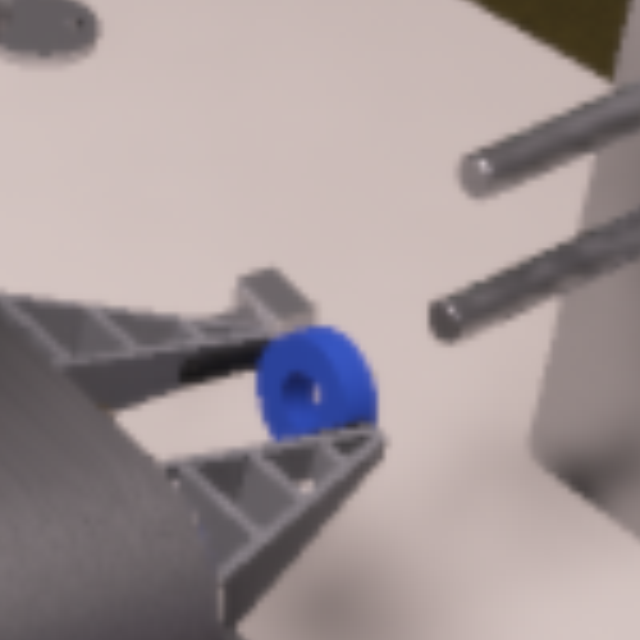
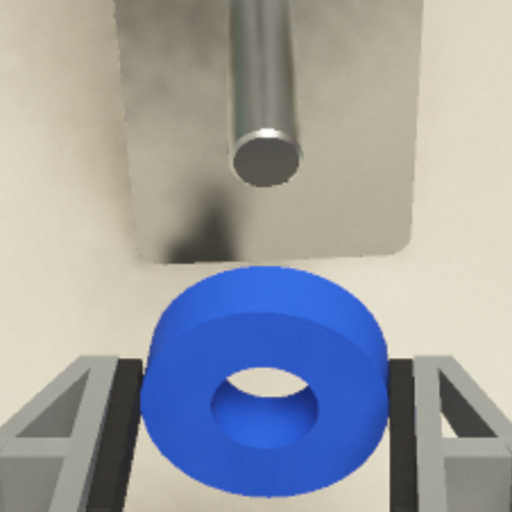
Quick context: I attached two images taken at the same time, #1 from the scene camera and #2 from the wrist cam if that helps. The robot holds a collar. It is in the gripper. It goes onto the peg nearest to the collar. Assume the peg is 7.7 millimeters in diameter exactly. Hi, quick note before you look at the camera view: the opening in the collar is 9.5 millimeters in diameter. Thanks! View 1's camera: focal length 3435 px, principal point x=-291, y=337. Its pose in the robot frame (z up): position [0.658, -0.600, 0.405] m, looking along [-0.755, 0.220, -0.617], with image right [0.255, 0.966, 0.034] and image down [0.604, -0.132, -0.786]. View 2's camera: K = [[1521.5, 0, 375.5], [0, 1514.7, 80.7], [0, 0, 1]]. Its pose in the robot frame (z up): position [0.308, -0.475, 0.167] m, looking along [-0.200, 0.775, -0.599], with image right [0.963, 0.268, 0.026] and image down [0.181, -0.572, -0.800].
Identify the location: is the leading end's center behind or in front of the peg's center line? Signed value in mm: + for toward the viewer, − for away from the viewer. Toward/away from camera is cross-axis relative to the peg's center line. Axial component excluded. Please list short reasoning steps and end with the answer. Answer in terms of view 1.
View 1: leading end at x=333, y=392, peg at x=442, y=324
View 2: leading end at x=269, y=358, peg at x=266, y=162
Let g be the gap along the axis, d the offset away from view 1's camera, and s the offset downward in view 1
s ≈ 2.5 mm
In view 1 it looks 20.0 mm out along the axis: 0.77 g + 0.63 d = 20.0
In view 2 it looks -0.5 mm across the axis (right is positive): -0.65 d + 0.76 s = -0.5
Solving: g = 23.0 mm, d = 3.7 mm
So: -3.7
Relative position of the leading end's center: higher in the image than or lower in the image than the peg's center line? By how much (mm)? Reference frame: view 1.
2.5 mm lower
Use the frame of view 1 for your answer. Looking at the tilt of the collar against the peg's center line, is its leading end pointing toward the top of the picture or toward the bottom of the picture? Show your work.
Leading end at x=333, y=392
10 mm back along its center line: x=284, y=405
If it were straight, that would be at x=287, y=413
The difference has a component of 8.7 px toward the top of the picture
At about 6.36 px/mm, that's 8.7 / 6.36 = 1.4 mm
Its back end leans asin(1.4 / 10) = 8° that way, so its leading end points toward the bottom of the picture
So: down
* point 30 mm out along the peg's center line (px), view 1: x=306, y=387
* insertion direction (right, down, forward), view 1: [0.82, -0.33, 0.47]
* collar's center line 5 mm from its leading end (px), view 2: x=266, y=395
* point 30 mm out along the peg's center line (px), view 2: x=276, y=385
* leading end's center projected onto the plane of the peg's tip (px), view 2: x=262, y=194
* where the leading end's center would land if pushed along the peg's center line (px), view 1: x=436, y=343
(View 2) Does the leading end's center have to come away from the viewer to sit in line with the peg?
no
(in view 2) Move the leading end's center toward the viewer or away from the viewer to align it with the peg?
toward
